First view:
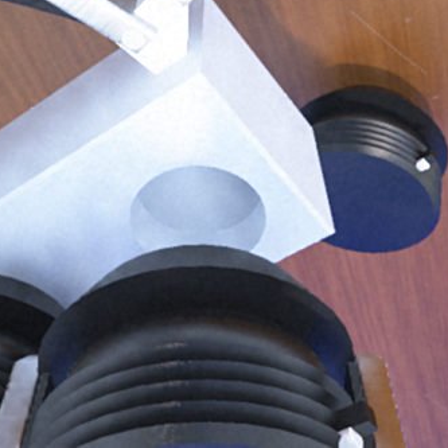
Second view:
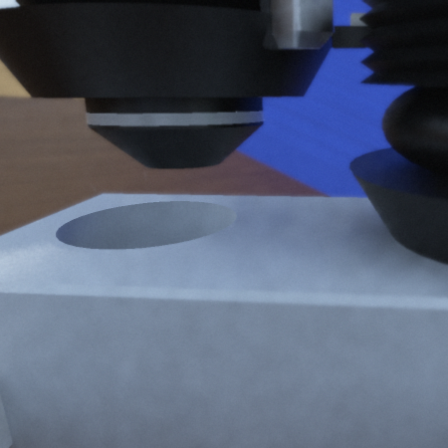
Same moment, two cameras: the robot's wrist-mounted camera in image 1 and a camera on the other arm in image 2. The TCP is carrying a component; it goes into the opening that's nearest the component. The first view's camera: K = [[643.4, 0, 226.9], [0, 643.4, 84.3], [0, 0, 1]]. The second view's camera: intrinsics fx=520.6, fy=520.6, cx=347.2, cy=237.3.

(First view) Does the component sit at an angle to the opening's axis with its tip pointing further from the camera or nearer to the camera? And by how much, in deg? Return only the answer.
Nearer, 2°

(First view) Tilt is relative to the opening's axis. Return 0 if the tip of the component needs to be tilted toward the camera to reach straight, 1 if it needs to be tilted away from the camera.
1

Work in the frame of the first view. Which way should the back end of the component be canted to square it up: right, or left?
It should be canted left.

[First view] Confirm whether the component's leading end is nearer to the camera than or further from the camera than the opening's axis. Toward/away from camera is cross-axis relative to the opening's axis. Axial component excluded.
Further
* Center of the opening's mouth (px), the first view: [198, 220]
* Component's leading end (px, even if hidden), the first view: [197, 276]
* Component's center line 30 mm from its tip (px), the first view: [197, 412]
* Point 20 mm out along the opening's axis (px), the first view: [195, 290]
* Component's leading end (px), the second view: [183, 164]
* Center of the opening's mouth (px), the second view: [150, 221]
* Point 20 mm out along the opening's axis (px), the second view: [135, 106]
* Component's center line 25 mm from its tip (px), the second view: [170, 18]
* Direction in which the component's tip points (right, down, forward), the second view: [0.01, 0.97, 0.26]
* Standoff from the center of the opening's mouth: 9.2 mm
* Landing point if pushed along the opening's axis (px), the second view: [188, 212]
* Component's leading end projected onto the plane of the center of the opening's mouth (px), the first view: [198, 245]
